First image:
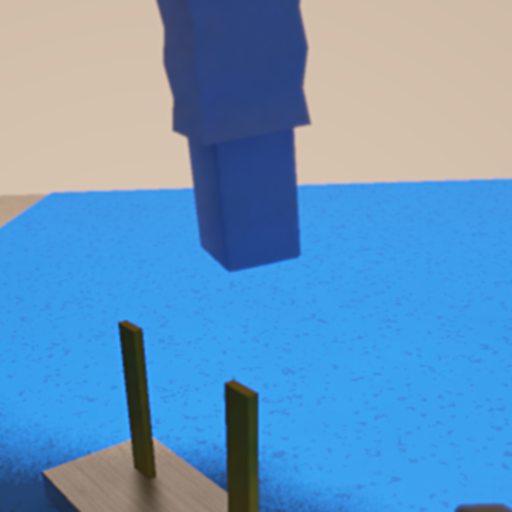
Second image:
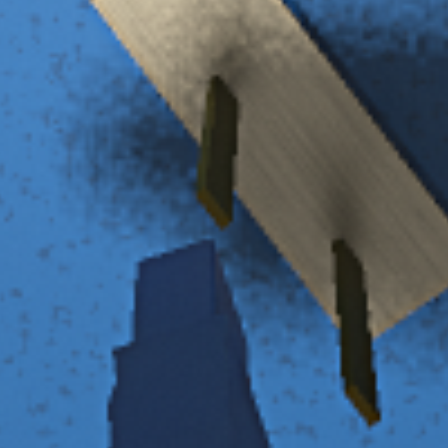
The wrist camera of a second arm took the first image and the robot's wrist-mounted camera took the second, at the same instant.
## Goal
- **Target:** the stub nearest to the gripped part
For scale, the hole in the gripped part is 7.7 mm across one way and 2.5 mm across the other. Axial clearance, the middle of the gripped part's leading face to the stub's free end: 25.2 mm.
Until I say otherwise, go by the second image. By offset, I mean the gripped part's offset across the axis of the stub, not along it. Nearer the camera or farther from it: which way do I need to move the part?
Farther from it.
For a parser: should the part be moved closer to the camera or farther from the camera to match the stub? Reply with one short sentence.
It should be moved farther from the camera.
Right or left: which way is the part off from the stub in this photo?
It's off to the left.
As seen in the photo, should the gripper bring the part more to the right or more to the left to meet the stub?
It should bring it more to the right.
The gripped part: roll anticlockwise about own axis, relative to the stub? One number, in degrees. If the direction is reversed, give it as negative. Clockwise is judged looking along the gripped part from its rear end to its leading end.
-19
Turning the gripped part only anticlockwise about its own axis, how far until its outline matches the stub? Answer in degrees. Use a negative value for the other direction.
19
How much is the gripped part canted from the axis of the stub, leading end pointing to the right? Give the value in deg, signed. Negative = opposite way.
-4
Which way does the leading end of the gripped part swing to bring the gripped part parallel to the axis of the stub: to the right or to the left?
Right
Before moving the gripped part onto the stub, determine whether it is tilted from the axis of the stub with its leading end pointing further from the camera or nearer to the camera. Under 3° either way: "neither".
neither
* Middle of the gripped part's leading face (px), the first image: [248, 252]
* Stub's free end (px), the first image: [240, 387]
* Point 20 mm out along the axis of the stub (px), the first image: [238, 280]
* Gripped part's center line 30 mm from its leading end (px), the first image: [229, 41]
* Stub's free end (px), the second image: [212, 208]
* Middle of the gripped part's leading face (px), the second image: [191, 302]
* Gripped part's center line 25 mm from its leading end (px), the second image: [192, 439]
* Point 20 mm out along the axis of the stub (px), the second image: [205, 288]
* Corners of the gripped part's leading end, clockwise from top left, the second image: [134, 260], [212, 235], [248, 345], [171, 370]
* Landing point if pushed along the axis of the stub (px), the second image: [203, 200]
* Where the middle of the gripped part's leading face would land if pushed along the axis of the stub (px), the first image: [249, 390]
